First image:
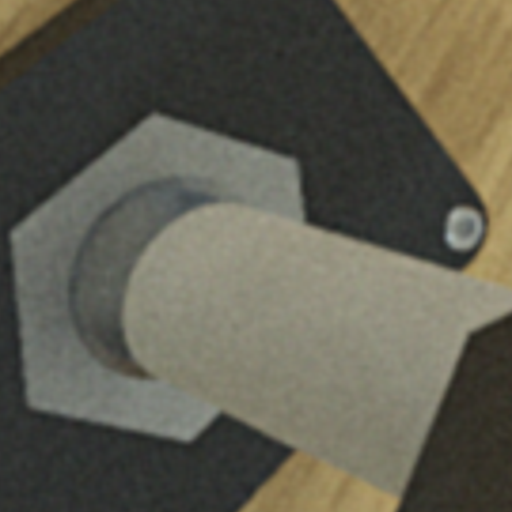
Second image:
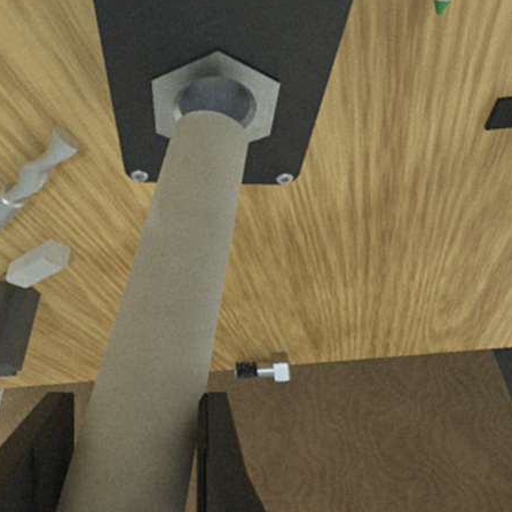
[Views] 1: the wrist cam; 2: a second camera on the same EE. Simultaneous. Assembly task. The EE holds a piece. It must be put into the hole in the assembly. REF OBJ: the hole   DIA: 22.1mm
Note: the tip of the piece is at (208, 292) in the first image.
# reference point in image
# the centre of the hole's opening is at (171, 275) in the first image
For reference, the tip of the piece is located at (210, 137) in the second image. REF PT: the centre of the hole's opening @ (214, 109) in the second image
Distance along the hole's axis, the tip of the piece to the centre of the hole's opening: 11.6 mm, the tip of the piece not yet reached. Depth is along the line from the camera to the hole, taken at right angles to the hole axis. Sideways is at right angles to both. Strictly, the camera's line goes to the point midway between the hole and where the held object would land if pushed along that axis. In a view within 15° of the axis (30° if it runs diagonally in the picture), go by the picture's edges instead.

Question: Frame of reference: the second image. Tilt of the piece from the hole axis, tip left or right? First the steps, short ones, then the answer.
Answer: Tip at (210, 137)
50 mm back along its center line: (170, 306)
If it were straight, that would be at (211, 305)
The difference has a component of 42.3 px left
At about 4.55 px/mm, that's 42.3 / 4.55 = 9.3 mm
Its rear end leans asin(9.3 / 50) = 11° that way, so its tip points right
So: right
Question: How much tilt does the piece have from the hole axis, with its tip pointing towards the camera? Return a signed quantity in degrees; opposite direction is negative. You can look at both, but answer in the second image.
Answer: +3
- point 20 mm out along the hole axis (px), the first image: (226, 293)
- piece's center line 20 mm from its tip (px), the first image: (295, 327)
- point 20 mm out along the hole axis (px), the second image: (215, 159)
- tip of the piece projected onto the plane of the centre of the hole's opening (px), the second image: (210, 109)
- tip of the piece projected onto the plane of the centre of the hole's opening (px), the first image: (177, 282)
